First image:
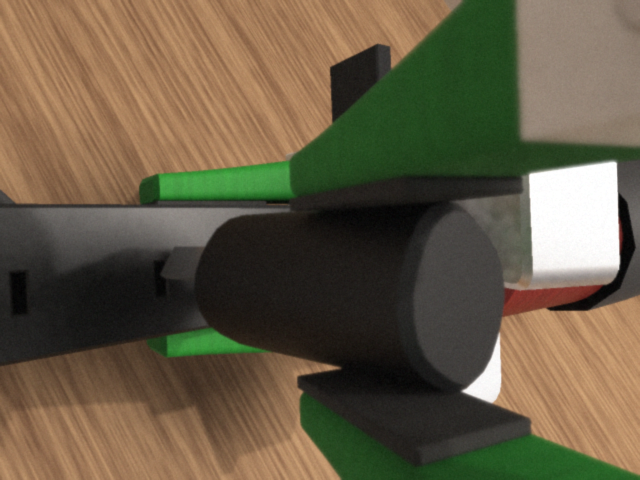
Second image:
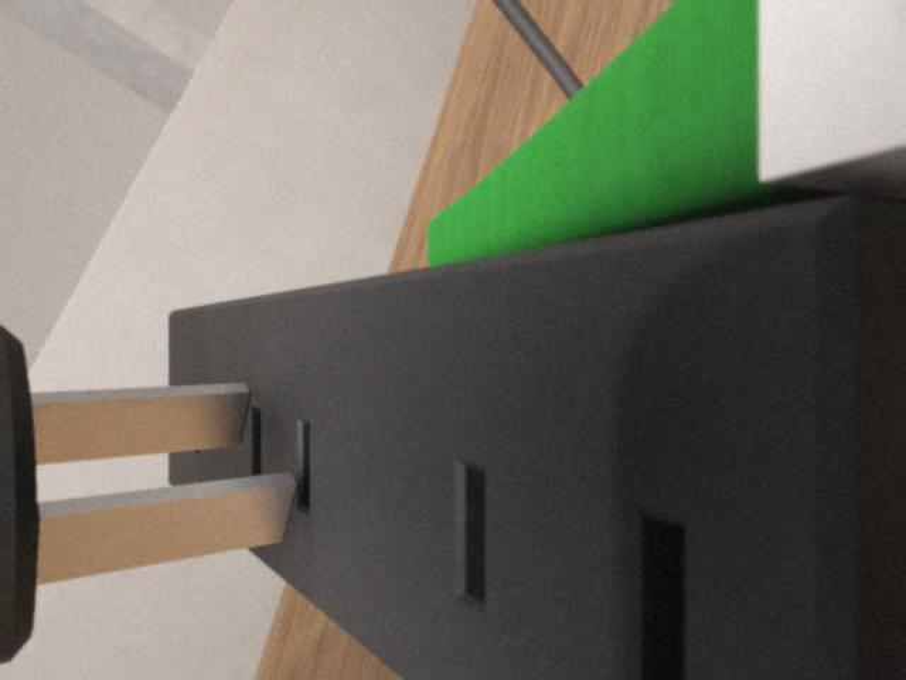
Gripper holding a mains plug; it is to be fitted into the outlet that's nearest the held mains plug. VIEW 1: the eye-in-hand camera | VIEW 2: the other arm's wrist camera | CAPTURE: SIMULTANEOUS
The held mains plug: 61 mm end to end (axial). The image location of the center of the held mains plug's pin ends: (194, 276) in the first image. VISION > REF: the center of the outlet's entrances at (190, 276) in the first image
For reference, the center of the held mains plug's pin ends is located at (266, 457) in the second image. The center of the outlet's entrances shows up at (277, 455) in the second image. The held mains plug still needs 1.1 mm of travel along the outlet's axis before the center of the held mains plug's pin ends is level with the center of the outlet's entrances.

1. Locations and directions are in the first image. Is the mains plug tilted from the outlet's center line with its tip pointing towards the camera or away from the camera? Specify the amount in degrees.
Towards, 2 degrees
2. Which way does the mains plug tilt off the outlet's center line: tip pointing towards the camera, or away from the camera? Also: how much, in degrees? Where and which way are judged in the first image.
Towards, 2 degrees
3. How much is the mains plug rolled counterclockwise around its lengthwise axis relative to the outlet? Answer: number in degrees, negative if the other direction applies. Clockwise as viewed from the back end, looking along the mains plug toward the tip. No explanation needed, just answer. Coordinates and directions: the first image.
-32
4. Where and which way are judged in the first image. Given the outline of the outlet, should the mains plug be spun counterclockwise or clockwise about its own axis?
Counterclockwise
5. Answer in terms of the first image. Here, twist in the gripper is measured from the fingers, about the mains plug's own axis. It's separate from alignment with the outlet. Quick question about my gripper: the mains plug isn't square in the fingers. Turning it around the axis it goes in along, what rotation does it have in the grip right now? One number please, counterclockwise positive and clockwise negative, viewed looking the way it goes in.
-32°
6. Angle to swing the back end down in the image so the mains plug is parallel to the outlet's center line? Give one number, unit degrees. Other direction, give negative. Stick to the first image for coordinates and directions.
0
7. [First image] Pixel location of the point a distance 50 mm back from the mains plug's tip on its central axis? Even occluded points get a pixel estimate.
(393, 292)
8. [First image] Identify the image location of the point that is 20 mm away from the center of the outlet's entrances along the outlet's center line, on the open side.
(246, 280)
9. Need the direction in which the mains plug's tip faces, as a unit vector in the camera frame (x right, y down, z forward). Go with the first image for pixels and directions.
[-0.71, 0.01, 0.70]
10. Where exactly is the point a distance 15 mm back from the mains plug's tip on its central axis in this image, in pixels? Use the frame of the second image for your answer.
(76, 477)
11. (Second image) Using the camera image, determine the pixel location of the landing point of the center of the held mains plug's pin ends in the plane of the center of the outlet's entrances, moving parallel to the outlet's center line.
(278, 456)
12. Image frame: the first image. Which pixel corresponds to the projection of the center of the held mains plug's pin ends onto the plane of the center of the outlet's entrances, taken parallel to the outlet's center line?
(191, 276)
